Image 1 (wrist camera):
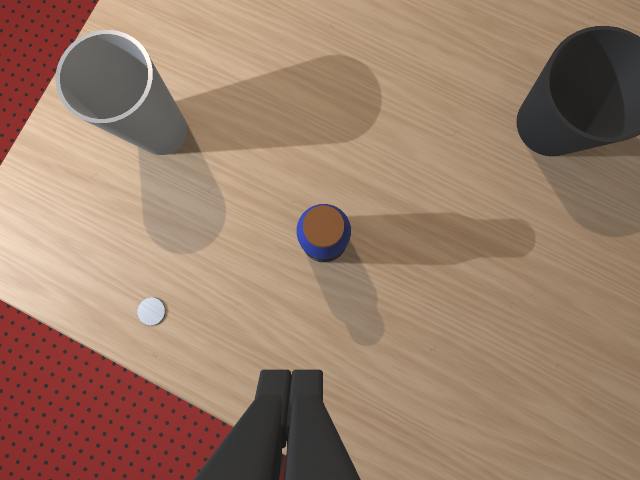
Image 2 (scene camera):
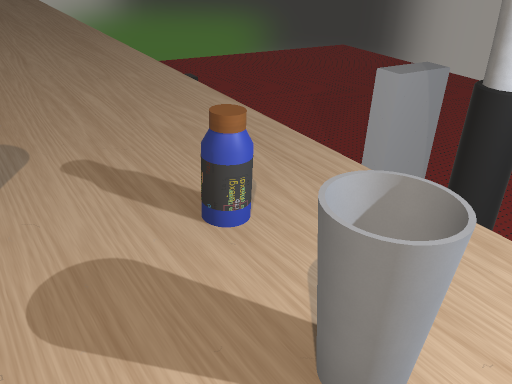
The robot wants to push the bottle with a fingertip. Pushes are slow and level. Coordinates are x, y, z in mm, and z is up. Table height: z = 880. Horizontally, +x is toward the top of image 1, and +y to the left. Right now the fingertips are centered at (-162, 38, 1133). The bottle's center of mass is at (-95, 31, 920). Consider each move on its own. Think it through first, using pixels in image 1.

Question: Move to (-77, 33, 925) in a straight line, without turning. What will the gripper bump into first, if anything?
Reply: Path of the gripper's tip: (292, 380) to (321, 210)
Height above the table: 253 mm to 45 mm
After 176 mm, a finger hits the bottle at (329, 230).
Answer: The bottle

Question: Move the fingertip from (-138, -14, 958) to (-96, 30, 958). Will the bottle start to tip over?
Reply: Center of mass: (324, 234)
Path: (389, 289) to (325, 229)
The push is 78 mm up, and the edge of the base is 20 mm past the center of mass.
Tipping takes table friction over about 0.3, and most tables have more.
Answer: Yes

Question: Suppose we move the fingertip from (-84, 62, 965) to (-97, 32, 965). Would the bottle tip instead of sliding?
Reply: Center of mass: (324, 234)
Path: (278, 211) to (321, 229)
The push is 85 mm up, and the edge of the base is 20 mm past the center of mass.
Tipping takes table friction over about 0.2, and most tables have more.
Answer: Yes
